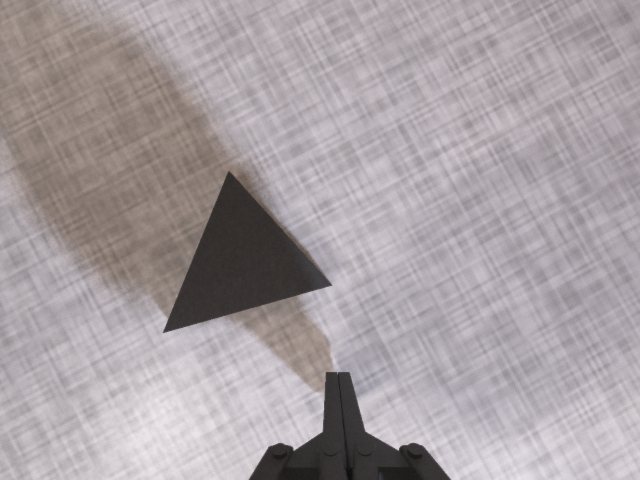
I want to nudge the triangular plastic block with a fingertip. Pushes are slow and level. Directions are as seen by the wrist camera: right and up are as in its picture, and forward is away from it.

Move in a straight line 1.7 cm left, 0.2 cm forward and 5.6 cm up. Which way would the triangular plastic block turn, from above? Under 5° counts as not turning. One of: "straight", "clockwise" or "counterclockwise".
counterclockwise

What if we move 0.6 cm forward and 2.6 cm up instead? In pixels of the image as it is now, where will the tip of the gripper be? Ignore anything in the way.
(336, 327)
